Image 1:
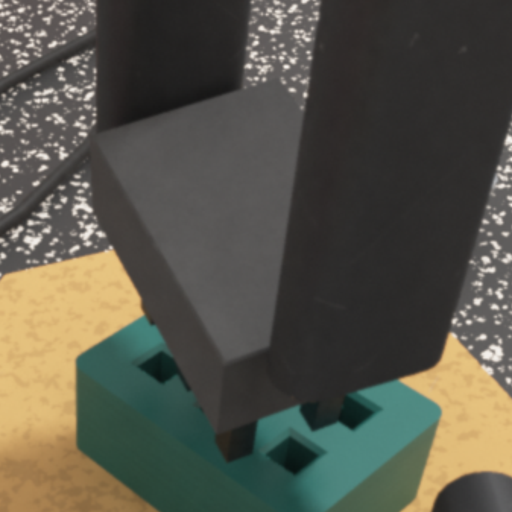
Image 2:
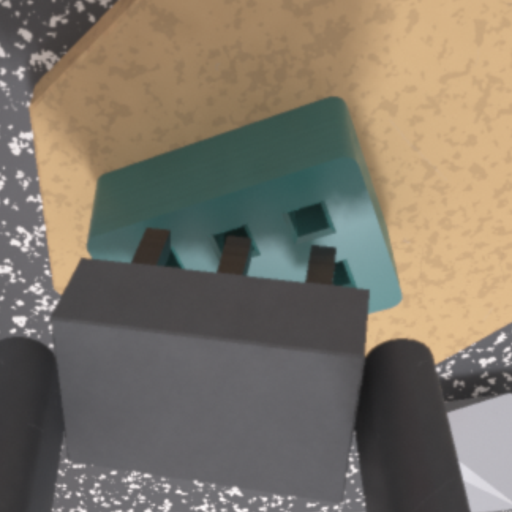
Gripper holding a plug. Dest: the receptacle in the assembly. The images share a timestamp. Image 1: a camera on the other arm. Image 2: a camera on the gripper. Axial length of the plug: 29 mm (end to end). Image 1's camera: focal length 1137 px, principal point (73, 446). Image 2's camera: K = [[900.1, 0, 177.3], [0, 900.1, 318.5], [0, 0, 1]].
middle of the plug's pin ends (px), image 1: (235, 363)
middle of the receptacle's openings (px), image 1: (253, 385)
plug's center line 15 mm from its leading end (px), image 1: (244, 289)
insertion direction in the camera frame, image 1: [0.01, 0.70, 0.72]
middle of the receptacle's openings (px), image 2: (247, 273)
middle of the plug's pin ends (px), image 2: (238, 281)
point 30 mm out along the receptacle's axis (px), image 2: (253, 420)
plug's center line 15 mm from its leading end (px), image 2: (221, 344)
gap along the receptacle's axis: 6.9 mm
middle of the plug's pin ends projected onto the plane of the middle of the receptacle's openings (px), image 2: (237, 251)
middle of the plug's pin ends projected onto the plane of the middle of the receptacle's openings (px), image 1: (230, 400)
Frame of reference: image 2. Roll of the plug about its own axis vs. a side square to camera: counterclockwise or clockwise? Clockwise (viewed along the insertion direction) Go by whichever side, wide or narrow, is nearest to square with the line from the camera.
counterclockwise
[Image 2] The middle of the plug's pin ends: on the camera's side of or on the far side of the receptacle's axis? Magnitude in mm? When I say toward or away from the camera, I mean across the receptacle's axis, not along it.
4.5 mm to the camera's side
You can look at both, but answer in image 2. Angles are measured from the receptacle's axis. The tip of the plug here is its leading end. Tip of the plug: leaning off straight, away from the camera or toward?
Away
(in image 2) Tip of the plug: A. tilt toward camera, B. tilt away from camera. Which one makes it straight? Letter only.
A
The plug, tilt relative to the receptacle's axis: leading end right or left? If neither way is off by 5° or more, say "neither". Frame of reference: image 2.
right
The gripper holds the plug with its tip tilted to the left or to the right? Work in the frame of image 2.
The tip is tilted to the right.
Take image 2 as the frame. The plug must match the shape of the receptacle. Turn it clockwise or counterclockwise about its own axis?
counterclockwise
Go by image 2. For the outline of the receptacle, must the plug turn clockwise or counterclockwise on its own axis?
counterclockwise
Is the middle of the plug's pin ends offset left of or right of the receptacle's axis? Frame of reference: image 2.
left
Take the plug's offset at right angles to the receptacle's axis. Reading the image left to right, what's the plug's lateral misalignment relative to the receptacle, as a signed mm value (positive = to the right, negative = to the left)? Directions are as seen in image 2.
-1.4 mm
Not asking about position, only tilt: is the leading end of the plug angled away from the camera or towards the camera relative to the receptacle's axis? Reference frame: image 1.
away
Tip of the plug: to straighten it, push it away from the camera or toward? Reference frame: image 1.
Toward
